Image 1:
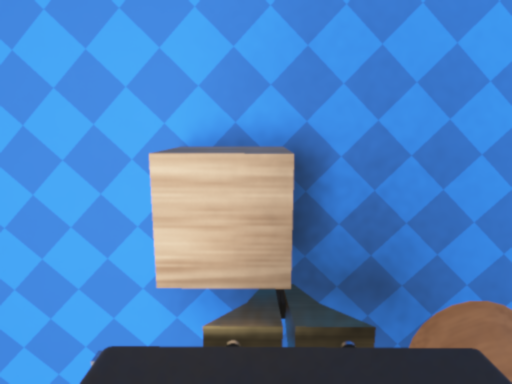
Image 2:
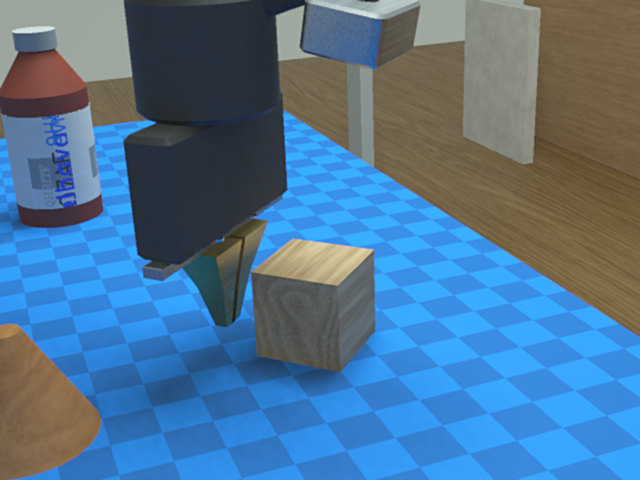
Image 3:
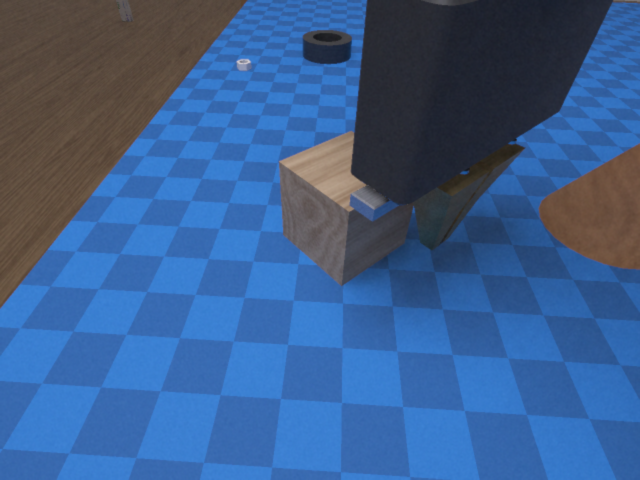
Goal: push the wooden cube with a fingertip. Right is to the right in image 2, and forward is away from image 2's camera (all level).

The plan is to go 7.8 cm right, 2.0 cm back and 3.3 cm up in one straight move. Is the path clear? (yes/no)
no
